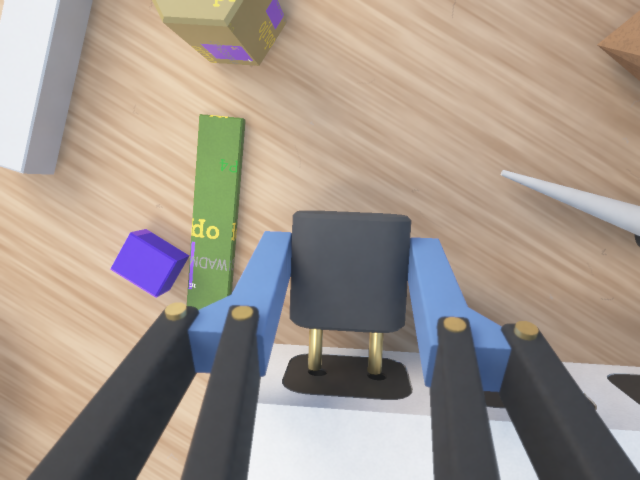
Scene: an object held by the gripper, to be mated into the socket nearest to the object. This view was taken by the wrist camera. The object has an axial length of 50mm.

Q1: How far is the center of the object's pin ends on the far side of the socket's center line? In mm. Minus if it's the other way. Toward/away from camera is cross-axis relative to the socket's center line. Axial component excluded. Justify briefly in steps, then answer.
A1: Tip at (344, 370), socket at (347, 373)
Gap along the axis ≈ 1.3 mm
Pushed straight in, it lands at (344, 374)
Its miss has a component of 1.0 px towards the camera
Scale that way ≈ 1.31 px/mm
Offset = 1.0 / 1.31 = 0.8 mm
Answer: -0.8

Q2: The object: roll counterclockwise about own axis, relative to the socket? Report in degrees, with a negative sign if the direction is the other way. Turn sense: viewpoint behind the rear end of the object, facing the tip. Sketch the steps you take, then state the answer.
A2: Across its tip, its midline runs from (308, 368) to (381, 373)
Matched to the socket, that would run from (308, 368) to (381, 373)
So it's rolled about 0°
Answer: 0

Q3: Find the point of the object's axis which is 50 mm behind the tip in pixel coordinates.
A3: (351, 214)

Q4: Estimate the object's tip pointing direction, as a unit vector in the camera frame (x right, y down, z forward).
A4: [-0.04, 0.99, 0.12]

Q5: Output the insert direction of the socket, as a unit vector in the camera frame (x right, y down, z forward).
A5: [-0.04, 0.99, 0.12]
